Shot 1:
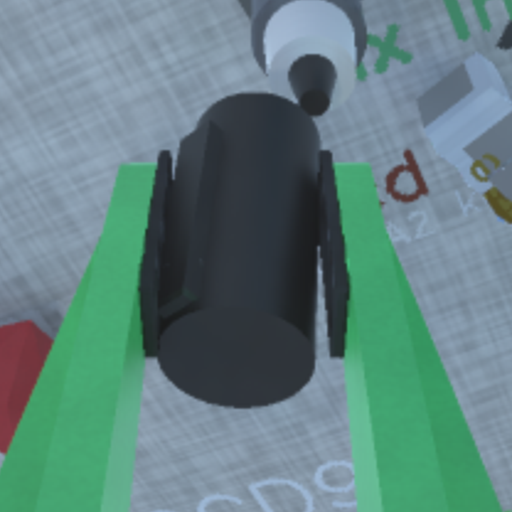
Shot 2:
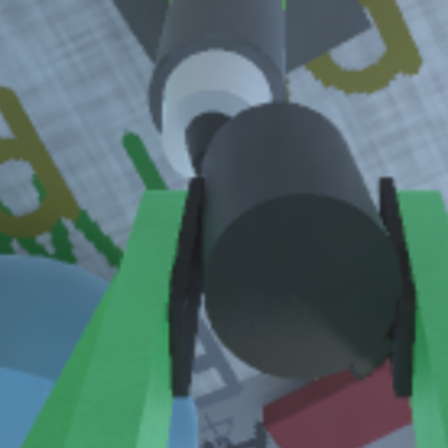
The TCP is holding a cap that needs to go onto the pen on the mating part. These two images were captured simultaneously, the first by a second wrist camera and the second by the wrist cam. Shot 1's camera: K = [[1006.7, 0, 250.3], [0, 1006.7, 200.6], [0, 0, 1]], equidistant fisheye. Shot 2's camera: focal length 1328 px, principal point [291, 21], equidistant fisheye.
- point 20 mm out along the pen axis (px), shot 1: [320, 174]

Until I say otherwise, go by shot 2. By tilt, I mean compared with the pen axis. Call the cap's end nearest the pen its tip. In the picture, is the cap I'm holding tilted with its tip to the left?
Yes

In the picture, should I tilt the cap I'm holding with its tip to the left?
No
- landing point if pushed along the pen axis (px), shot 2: [277, 149]

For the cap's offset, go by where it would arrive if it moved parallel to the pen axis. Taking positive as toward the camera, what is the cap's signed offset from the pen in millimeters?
+2.7 mm
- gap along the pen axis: 7.8 mm
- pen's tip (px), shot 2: [210, 166]
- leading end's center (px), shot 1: [257, 142]
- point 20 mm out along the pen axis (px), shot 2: [203, 238]
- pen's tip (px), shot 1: [314, 103]
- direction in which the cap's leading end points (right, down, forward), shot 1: [0.07, -0.66, 0.75]

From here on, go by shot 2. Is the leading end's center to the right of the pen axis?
yes

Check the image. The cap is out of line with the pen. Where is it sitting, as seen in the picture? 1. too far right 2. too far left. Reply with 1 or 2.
1
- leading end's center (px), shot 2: [278, 174]

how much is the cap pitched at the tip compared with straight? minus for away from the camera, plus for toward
-9.0°

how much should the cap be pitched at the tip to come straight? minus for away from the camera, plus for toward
+9.0°
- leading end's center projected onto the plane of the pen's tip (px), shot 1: [257, 116]
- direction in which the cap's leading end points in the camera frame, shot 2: [-0.07, -0.15, 0.99]
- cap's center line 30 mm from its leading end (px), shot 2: [295, 255]
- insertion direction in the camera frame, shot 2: [-0.02, -0.30, 0.95]

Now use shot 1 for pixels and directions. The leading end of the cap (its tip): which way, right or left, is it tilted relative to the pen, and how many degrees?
Right, 3.1°

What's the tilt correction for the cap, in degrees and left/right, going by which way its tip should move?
3.1° left

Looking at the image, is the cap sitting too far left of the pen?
Yes

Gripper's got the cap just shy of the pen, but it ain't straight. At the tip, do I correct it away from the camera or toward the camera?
Away

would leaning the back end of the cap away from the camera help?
no
